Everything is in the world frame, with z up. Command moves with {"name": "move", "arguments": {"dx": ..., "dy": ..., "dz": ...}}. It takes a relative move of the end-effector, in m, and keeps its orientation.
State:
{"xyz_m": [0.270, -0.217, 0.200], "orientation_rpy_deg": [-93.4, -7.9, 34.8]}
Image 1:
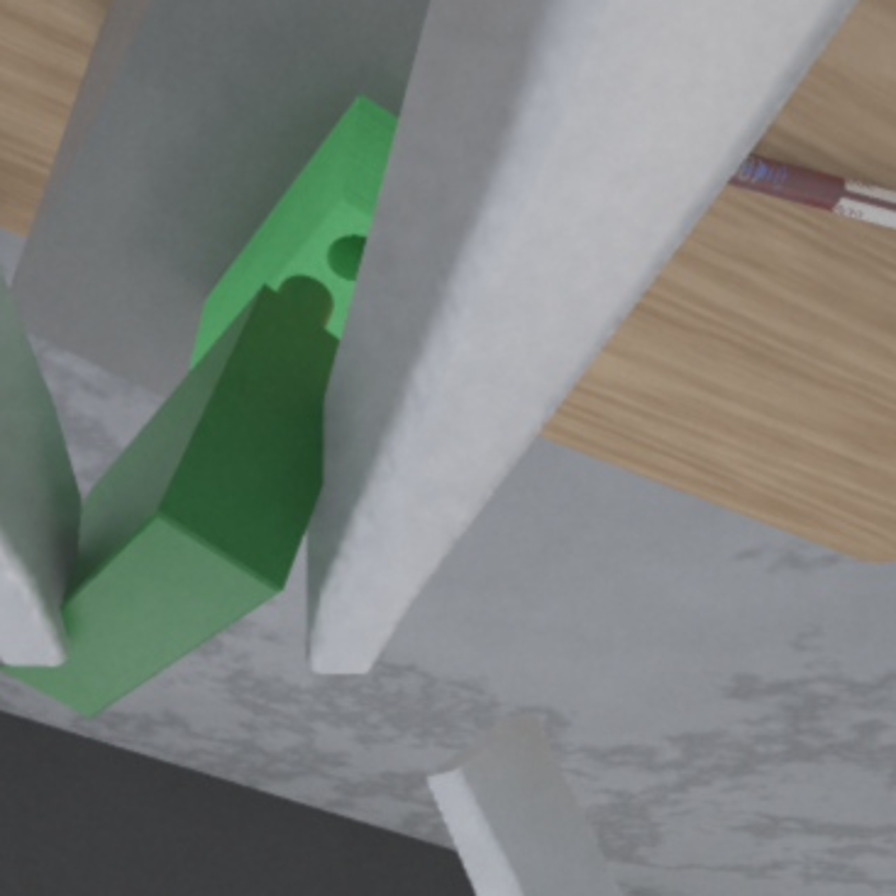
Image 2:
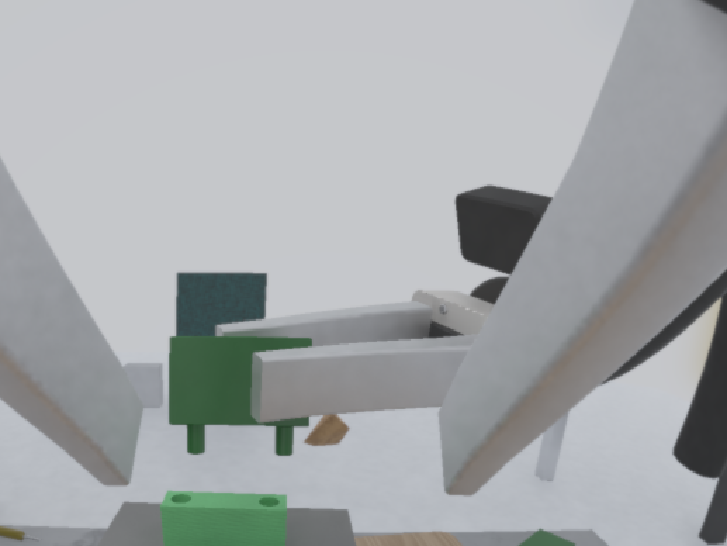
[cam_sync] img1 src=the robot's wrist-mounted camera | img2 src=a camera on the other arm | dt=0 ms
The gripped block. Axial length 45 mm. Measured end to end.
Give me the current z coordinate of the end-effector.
0.200
